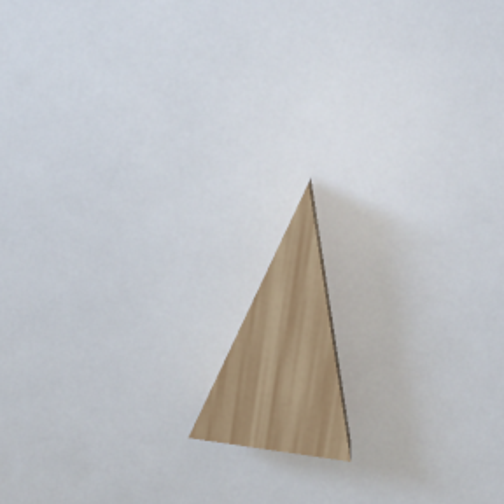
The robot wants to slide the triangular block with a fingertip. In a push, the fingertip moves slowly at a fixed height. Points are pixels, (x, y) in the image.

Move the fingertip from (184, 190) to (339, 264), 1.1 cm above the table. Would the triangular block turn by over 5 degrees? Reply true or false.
true
